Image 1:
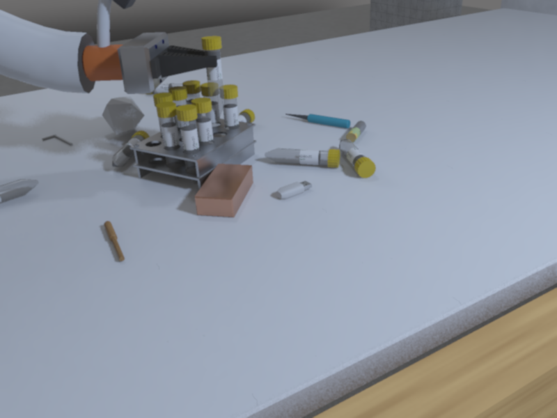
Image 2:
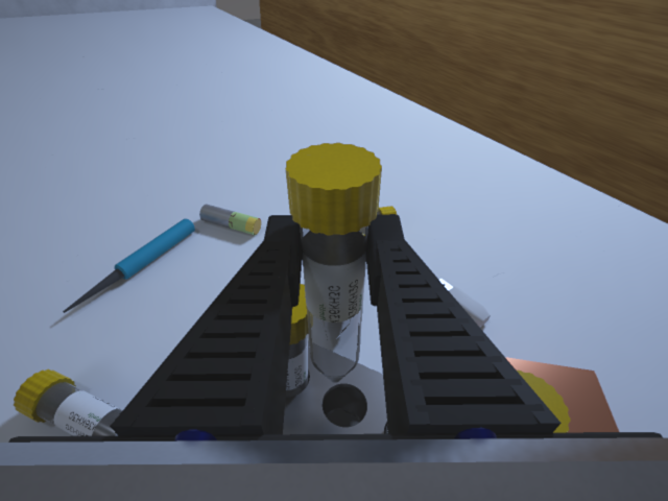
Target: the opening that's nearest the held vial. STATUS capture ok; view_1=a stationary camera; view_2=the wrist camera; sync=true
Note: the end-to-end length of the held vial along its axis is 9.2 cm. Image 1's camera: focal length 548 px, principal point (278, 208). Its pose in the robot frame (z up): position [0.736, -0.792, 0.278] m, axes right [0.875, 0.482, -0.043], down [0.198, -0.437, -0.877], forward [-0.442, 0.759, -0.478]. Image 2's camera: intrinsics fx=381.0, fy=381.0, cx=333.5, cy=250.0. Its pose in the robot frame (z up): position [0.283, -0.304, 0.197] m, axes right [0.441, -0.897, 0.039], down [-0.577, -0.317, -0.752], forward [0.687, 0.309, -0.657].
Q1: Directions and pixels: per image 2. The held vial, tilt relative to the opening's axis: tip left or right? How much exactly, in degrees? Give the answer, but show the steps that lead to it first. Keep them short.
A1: Tip at (335, 377)
50 mm back along its center line: (334, 289)
If it were straight, that would be at (341, 289)
The difference has a component of 7.3 px left
At about 3.29 px/mm, that's 7.3 / 3.29 = 2.2 mm
Its top leans asin(2.2 / 50) = 3° that way, so its tip points right
Answer: right, 3°

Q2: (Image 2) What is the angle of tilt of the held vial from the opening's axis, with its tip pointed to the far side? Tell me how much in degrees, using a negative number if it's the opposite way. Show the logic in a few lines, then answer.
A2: Tip at (335, 377)
50 mm back along its center line: (334, 289)
If it were straight, that would be at (341, 289)
The difference has a component of 0.7 px to the near side
At about 2.42 px/mm, that's 0.7 / 2.42 = 0.3 mm
Its top leans asin(0.3 / 50) = 0° that way
Answer: 0
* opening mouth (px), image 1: (219, 134)
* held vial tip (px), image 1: (218, 116)
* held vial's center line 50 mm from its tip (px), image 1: (214, 75)
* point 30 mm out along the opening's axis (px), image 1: (216, 110)
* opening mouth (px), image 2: (344, 404)
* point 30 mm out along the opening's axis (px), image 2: (349, 365)
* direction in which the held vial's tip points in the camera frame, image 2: [0.01, 0.75, 0.66]
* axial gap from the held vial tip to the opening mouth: 21.1 mm
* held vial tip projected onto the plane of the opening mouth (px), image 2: (333, 403)
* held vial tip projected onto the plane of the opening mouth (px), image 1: (220, 133)

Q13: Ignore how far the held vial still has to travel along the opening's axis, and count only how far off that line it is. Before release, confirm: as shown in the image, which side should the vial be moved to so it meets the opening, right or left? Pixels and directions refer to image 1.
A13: Left

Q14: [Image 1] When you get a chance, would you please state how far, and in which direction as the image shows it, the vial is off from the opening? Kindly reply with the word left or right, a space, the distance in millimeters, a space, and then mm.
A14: right 1.0 mm
